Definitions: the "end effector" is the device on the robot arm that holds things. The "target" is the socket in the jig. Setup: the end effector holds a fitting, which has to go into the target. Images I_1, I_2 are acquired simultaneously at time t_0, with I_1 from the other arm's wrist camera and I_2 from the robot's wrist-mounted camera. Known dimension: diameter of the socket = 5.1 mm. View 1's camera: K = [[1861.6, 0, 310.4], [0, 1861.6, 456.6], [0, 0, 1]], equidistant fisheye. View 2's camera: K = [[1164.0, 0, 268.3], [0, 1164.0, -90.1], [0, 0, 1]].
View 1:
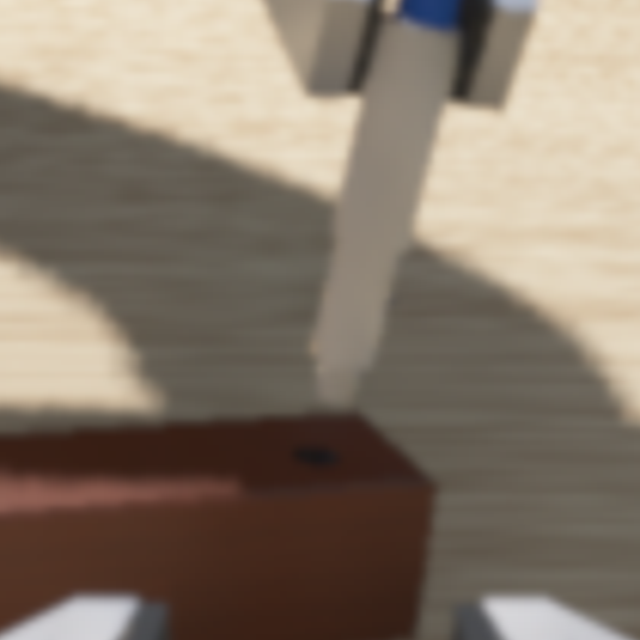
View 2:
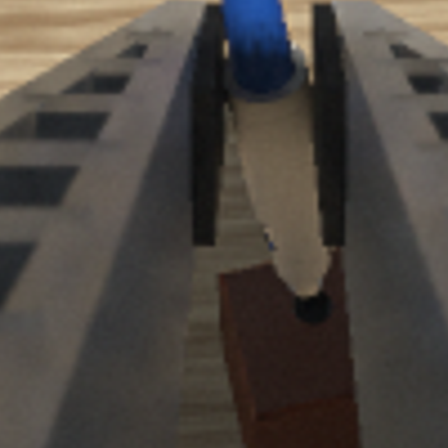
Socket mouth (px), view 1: [316, 456]
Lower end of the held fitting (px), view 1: [332, 398]
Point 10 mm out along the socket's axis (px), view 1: [325, 372]
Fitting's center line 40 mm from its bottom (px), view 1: [415, 46]
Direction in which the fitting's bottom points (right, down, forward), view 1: [-0.22, 0.91, 0.35]
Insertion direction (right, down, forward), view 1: [-0.10, 0.92, 0.39]
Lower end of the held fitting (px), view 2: [305, 281]
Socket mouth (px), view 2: [313, 306]
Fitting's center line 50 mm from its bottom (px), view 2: [254, 20]
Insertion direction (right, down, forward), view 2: [0.00, 0.75, 0.67]
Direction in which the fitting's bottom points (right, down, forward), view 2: [0.12, 0.73, 0.67]
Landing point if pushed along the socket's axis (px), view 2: [304, 309]
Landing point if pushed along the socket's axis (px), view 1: [325, 454]

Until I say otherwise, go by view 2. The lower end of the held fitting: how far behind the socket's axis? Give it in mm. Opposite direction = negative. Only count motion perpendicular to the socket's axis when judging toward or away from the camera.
0

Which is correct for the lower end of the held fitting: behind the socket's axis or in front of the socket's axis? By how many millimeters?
0 mm

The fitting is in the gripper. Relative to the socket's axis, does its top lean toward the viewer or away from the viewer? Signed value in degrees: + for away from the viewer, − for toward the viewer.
-1

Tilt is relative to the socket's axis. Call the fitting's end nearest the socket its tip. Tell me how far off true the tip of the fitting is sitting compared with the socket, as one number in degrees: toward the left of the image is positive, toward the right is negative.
-7°

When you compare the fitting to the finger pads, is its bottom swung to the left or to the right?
Right
